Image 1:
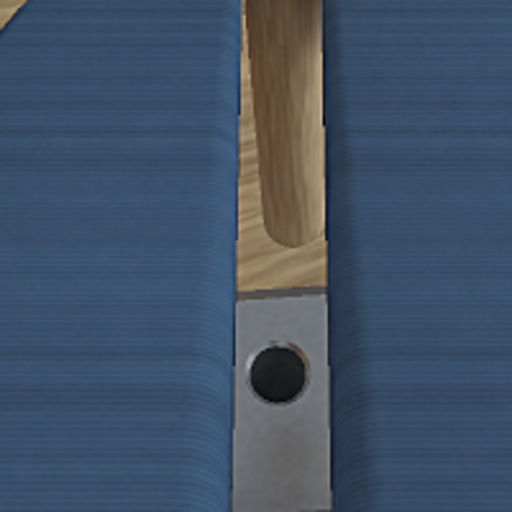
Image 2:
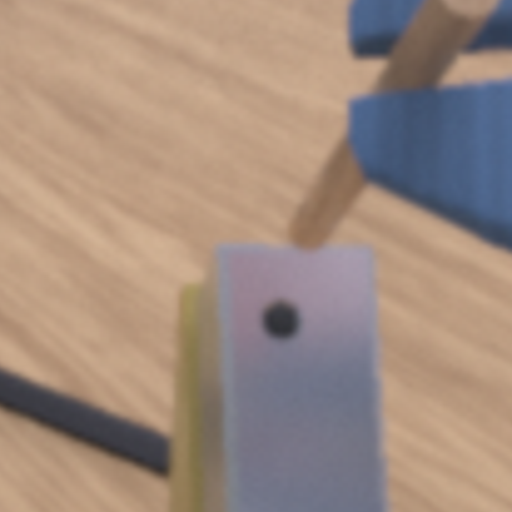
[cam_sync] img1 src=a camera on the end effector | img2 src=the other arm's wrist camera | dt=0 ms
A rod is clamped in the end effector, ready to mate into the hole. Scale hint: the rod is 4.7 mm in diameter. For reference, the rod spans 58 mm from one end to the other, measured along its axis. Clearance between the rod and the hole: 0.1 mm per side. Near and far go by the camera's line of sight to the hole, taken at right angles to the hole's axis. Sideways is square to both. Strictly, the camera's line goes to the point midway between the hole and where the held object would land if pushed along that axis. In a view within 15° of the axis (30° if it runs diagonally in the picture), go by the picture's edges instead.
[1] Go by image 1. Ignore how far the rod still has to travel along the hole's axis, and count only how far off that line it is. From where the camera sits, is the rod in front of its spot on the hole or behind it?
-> behind
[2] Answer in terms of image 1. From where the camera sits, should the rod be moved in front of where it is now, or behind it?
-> in front
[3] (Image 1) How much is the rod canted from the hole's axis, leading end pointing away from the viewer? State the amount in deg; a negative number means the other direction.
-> 1
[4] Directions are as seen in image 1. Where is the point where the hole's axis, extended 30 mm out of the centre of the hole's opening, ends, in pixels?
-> (277, 252)
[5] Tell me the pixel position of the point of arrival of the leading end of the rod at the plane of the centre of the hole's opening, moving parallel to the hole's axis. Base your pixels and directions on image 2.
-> (264, 310)
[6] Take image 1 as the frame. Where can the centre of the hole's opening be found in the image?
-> (277, 372)
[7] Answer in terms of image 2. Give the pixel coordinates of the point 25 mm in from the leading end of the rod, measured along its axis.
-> (362, 149)
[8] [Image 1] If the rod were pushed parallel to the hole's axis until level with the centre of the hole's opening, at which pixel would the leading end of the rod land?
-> (292, 345)
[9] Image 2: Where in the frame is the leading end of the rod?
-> (308, 231)
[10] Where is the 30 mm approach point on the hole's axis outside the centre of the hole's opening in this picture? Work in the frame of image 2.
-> (328, 246)
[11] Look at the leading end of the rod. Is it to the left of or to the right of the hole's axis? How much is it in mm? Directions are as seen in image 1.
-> right, 1.3 mm
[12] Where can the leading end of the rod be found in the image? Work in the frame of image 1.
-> (293, 217)
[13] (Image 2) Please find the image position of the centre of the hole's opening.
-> (282, 320)
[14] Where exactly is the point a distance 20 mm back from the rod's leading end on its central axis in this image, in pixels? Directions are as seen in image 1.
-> (288, 116)
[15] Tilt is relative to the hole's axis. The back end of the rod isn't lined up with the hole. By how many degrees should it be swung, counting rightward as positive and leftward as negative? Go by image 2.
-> -2°
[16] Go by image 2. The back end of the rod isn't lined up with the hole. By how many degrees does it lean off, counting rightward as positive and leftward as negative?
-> +2°
